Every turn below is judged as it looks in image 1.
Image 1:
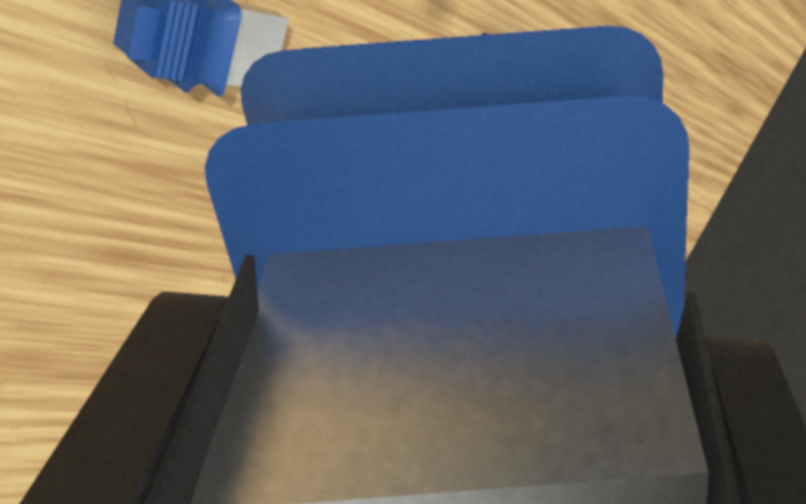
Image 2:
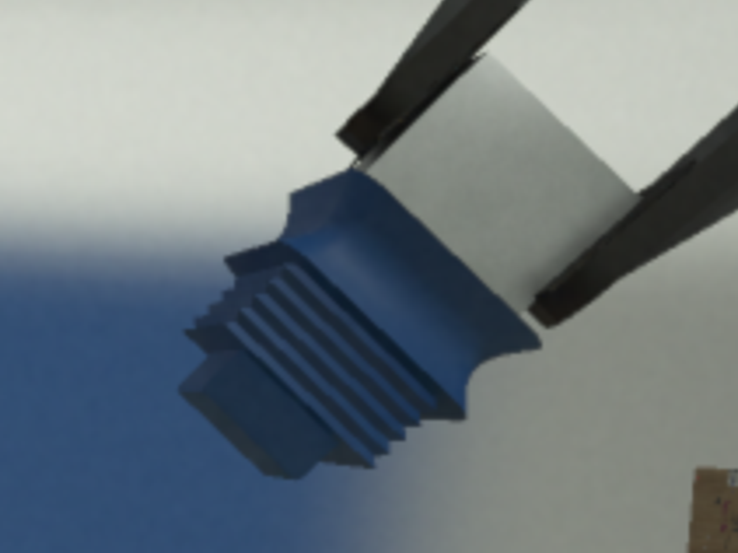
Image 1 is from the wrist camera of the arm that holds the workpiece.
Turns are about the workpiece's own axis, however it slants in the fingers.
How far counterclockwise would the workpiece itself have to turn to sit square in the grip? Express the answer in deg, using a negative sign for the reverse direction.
-10
